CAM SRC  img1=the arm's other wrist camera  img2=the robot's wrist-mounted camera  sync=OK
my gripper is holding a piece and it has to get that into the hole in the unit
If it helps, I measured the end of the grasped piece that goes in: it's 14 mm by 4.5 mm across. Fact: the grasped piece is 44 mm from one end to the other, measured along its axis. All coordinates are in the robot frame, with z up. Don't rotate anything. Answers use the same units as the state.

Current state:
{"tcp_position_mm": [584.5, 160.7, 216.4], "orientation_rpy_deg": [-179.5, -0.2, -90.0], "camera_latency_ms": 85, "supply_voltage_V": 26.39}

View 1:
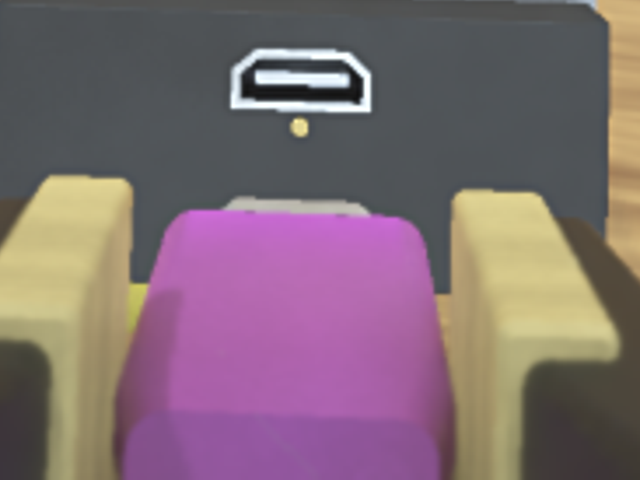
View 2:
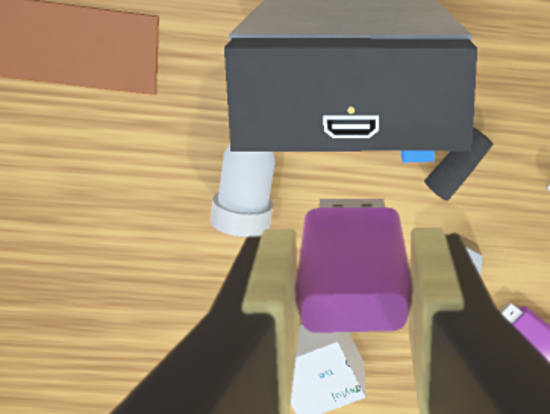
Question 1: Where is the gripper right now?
[584.5, 160.7, 216.4]
